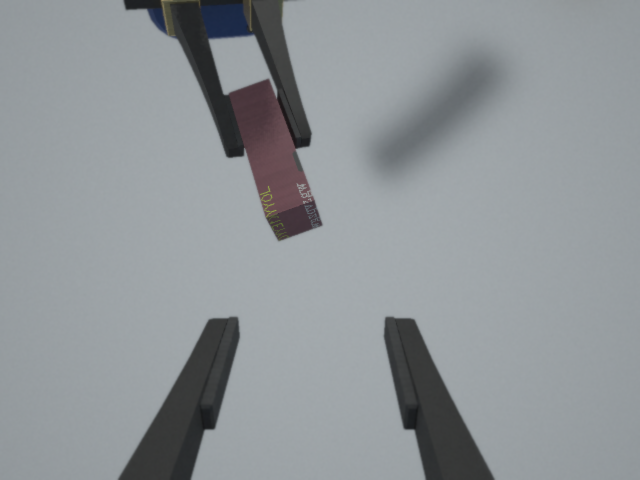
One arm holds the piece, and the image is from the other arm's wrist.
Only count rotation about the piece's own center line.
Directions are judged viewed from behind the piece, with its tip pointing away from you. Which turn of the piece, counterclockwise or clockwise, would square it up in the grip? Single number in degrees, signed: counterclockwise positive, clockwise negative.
+17

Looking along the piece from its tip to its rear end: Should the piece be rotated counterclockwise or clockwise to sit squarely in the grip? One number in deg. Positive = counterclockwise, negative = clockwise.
-17
